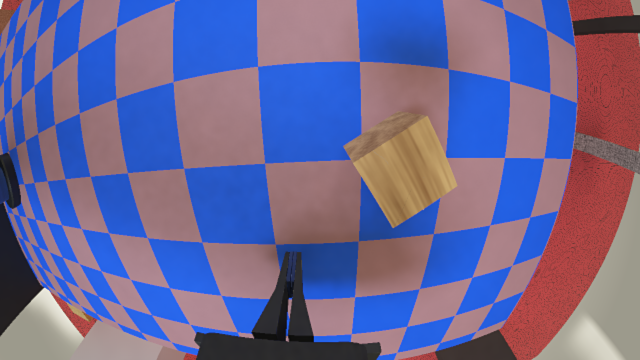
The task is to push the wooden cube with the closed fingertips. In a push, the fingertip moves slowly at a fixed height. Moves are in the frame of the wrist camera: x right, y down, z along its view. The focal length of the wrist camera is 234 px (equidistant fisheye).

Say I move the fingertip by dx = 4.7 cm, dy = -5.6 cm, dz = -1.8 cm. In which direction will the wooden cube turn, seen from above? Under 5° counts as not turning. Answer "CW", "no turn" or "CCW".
no turn

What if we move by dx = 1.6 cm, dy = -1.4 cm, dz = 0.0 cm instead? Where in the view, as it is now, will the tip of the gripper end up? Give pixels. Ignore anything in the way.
(318, 240)

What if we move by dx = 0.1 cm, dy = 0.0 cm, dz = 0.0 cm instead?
(296, 260)
